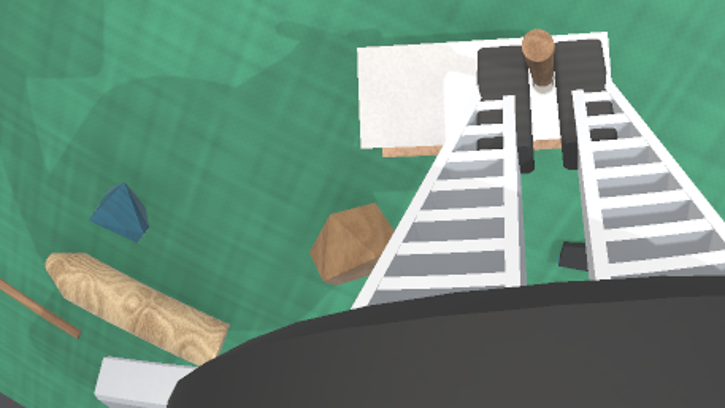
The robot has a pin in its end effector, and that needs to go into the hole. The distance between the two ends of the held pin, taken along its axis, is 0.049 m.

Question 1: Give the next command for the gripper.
It's lined up and straight, so push it straight in.

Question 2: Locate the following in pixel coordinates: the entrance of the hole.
(543, 82)

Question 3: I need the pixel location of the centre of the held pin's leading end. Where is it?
(542, 76)

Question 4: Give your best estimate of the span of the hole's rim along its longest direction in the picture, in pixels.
22

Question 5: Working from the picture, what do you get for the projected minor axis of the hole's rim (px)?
21

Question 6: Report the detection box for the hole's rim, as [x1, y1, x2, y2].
[532, 72, 553, 93]

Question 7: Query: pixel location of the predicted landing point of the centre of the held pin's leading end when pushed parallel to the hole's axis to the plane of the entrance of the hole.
(543, 82)

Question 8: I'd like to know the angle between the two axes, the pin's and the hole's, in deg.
0
